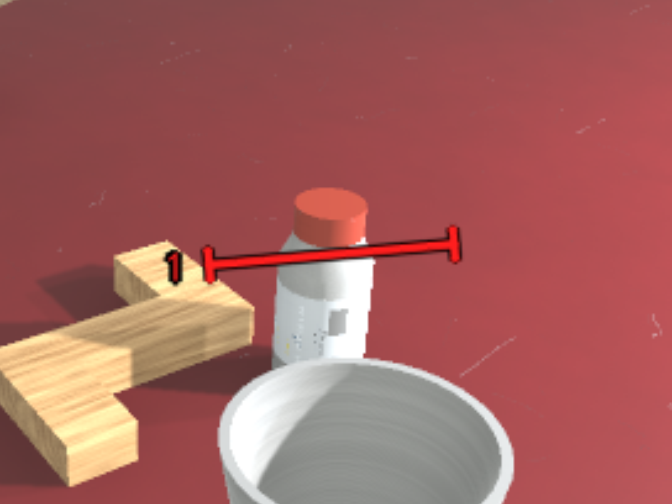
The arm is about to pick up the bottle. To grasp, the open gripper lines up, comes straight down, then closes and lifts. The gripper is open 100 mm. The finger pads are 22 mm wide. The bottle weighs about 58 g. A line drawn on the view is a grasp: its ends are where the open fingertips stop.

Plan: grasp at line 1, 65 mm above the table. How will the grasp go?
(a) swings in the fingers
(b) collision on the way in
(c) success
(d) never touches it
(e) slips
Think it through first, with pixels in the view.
Open fingertips: [209, 264] and [454, 244]
Way in: clear.
The fingers overlap it by 18 mm from their tips.
Width at the pads: 29 mm
Once gripped, the pads press on it about 25° from head-on.
Weight: about 58 g
Center of mass: [322, 302], 7 mm horizontally from the middle of where it's gripped
The pads can hold that.
Answer: c
